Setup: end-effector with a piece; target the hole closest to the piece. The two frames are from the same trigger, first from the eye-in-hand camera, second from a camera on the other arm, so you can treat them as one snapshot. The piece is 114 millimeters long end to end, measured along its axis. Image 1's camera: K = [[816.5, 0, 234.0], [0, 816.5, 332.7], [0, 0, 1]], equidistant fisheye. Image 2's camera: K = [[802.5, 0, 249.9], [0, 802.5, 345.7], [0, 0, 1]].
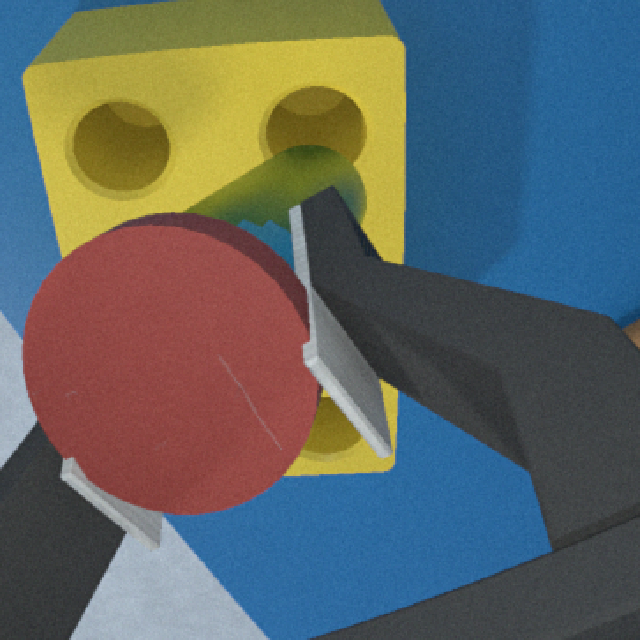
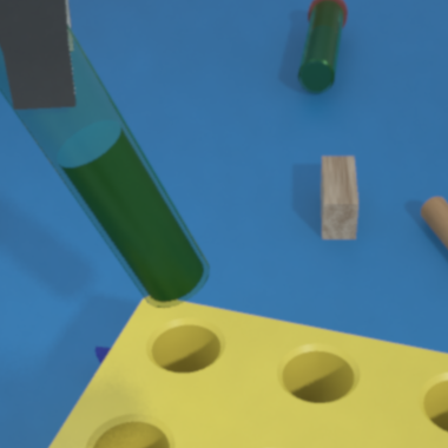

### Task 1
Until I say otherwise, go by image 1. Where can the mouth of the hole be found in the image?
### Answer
(316, 136)

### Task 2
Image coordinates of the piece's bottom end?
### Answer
(310, 200)

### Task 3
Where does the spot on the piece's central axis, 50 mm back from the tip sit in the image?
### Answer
(273, 245)

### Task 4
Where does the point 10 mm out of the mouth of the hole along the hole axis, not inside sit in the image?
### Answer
(318, 151)

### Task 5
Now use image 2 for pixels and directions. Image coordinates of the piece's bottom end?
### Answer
(177, 282)

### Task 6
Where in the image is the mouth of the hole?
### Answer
(185, 344)

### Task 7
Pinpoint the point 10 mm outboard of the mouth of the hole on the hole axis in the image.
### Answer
(183, 326)

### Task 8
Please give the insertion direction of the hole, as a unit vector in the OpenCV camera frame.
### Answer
[0.03, 0.72, 0.70]

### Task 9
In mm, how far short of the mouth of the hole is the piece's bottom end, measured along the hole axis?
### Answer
35 mm

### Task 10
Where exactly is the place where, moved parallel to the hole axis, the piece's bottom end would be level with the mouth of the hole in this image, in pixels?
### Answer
(185, 350)

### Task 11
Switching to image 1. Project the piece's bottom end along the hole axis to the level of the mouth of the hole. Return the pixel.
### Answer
(305, 141)

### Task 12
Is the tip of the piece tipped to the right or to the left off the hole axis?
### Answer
right

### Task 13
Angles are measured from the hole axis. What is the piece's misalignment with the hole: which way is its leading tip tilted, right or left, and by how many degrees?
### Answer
Right, 8 degrees

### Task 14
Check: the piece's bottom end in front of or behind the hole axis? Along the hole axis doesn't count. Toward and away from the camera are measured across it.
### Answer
behind

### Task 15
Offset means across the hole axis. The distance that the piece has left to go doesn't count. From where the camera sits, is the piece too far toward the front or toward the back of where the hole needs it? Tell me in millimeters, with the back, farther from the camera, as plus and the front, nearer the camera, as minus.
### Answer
+1 mm

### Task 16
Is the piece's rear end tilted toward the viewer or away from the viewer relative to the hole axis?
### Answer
toward
